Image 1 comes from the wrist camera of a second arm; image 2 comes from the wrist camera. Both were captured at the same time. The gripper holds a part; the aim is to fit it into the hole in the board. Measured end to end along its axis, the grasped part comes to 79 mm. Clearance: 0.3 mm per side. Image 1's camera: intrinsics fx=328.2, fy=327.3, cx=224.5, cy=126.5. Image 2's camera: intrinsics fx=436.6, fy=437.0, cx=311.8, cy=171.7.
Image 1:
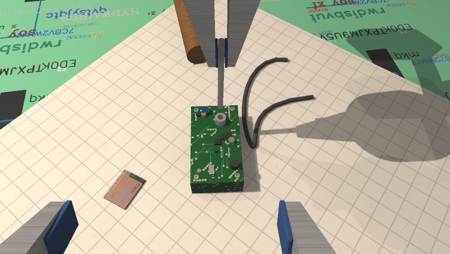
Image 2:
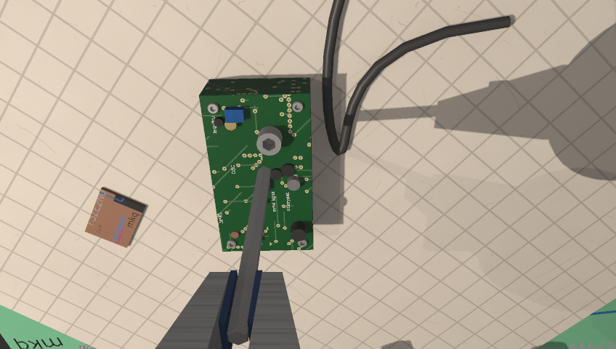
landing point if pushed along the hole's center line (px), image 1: (220, 119)
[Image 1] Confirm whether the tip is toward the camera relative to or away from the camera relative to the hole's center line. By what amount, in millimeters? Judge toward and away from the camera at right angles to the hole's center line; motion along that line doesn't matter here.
toward, 2.4 mm
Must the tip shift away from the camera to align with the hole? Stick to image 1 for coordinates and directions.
yes
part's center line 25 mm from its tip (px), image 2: (258, 208)
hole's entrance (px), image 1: (220, 117)
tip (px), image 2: (264, 171)
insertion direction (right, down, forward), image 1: [-0.01, 0.55, 0.84]
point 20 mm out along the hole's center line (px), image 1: (220, 104)
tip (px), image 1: (220, 107)
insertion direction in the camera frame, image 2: [-0.01, -0.49, 0.87]
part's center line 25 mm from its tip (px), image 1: (220, 89)
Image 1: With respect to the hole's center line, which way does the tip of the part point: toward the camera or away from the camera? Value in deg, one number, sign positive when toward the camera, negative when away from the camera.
0
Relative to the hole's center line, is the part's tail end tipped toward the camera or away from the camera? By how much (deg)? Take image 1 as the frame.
0 degrees
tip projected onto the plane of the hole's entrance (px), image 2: (268, 149)
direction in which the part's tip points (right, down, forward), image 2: [-0.02, -0.49, 0.87]
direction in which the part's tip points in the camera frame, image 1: [-0.02, 0.55, 0.84]
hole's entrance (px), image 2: (268, 144)
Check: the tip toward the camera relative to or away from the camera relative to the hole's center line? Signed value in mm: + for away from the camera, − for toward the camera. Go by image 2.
2.4
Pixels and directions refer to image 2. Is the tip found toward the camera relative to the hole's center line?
no
